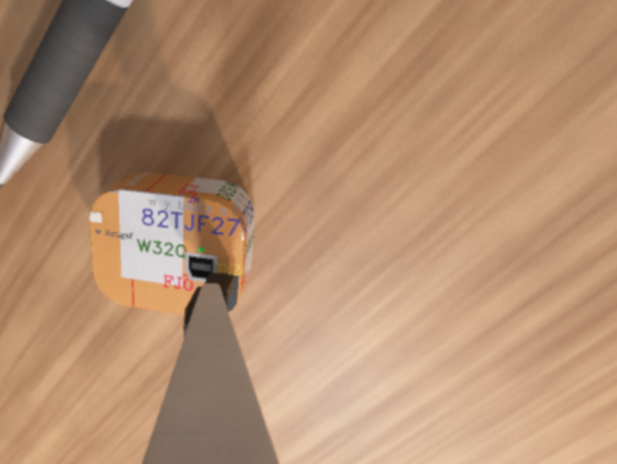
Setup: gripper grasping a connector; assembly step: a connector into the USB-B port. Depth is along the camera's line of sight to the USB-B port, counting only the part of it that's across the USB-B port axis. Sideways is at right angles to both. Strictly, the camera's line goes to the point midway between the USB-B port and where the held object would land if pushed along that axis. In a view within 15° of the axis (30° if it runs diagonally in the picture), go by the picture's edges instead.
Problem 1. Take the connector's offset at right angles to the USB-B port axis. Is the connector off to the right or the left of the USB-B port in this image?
The right
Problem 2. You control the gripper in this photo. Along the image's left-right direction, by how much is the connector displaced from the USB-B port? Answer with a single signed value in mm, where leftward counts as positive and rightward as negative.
-9 mm
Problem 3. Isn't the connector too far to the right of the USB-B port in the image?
Yes
